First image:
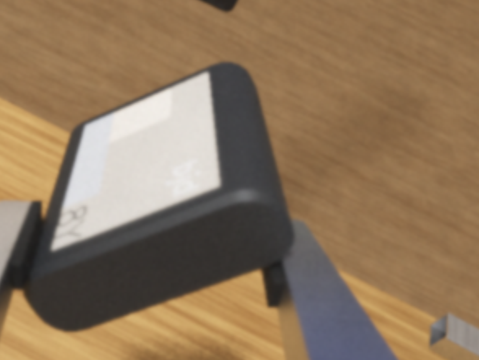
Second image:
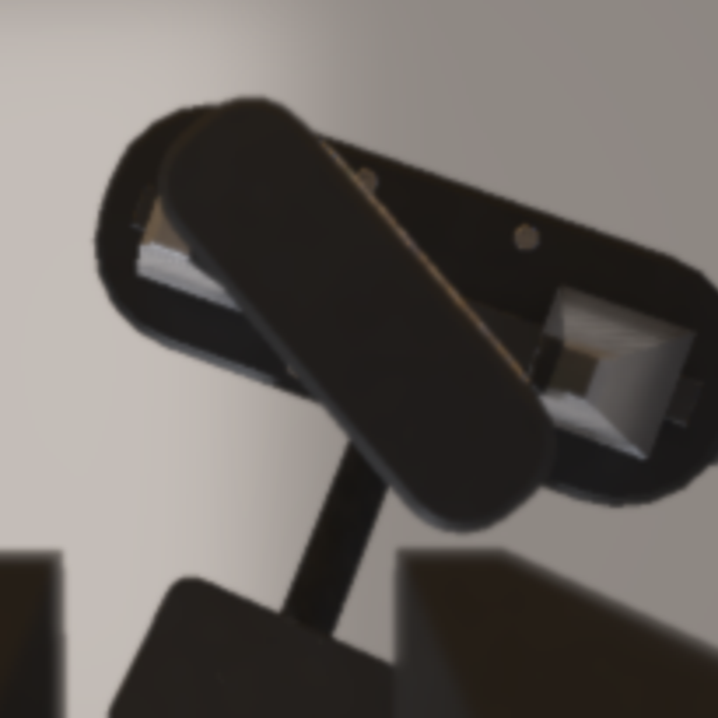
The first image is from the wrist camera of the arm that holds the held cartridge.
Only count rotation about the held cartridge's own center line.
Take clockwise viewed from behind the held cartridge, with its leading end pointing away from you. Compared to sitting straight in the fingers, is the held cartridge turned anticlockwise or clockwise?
Anticlockwise
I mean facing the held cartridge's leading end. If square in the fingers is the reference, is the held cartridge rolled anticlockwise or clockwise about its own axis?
Clockwise
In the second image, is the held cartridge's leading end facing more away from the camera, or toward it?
Toward
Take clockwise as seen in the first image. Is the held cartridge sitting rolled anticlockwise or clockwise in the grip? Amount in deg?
Anticlockwise, 30°
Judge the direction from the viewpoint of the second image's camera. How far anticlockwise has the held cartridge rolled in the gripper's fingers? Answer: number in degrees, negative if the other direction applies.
-30
